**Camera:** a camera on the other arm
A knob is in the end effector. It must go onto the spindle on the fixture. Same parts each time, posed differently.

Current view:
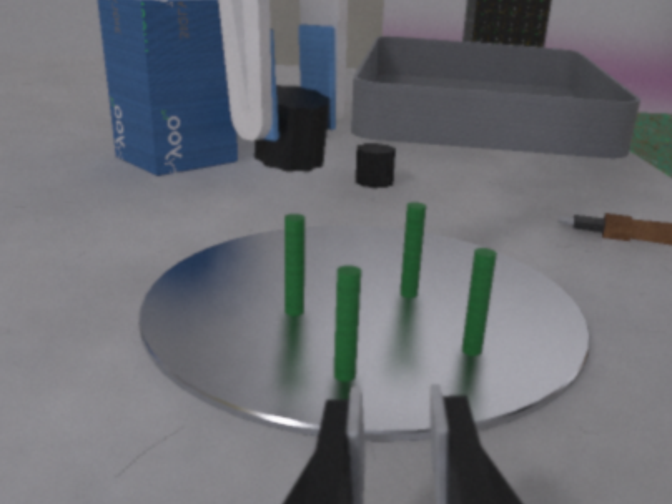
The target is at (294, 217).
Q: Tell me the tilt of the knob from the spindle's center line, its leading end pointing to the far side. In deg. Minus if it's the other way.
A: +6

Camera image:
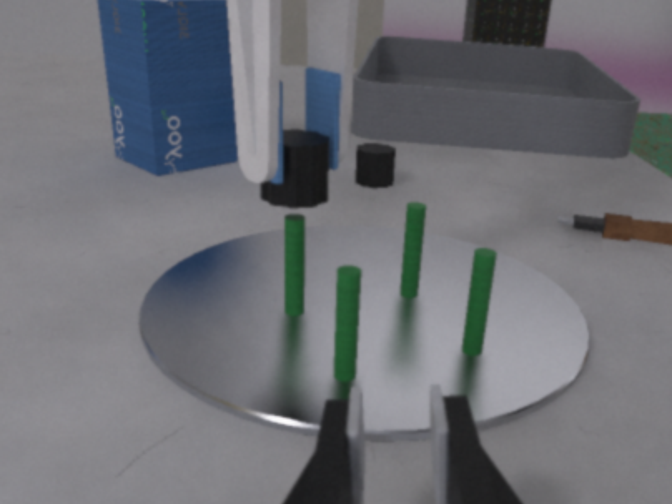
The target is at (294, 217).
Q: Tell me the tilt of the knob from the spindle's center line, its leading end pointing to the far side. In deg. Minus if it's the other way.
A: 0

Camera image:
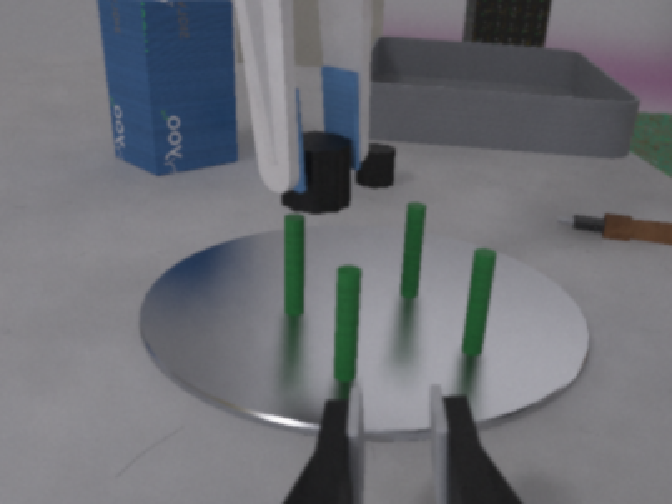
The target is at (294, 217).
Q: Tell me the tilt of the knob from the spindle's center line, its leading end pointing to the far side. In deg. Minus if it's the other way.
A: +2

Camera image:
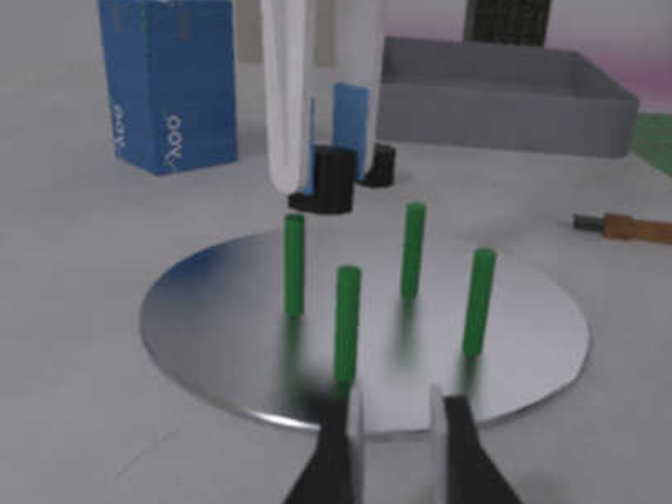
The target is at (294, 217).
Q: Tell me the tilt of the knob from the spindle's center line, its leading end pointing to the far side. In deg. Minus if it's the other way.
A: -7

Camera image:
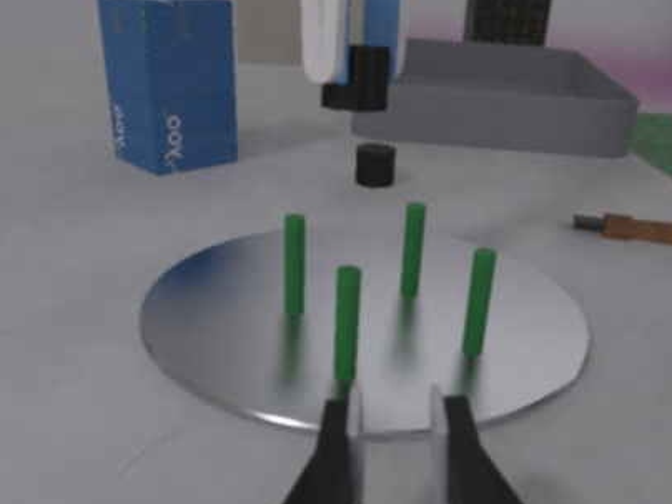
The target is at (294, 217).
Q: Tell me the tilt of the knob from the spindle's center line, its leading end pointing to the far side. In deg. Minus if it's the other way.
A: -5
